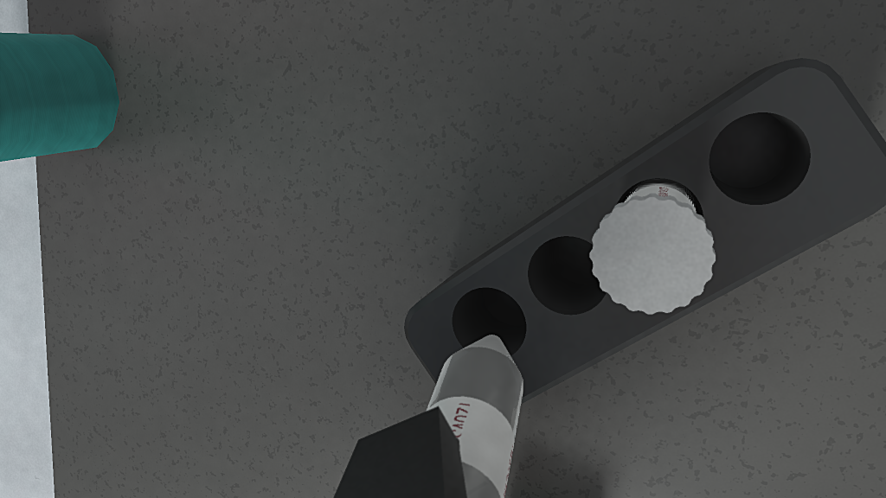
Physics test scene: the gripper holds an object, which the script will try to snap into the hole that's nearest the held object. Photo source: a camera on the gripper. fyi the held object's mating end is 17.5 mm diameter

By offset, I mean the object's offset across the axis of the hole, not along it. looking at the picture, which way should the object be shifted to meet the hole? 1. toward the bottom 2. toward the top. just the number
1
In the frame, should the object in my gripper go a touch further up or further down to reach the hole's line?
down
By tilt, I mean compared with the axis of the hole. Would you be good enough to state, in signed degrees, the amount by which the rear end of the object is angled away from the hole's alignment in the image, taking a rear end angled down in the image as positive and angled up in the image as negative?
+11°
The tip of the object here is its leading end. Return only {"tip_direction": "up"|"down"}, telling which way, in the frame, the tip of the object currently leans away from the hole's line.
{"tip_direction": "up"}
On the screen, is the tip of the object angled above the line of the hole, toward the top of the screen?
Yes
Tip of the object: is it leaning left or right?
Left.
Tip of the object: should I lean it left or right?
Right.
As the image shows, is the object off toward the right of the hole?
Yes
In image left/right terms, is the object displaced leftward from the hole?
No
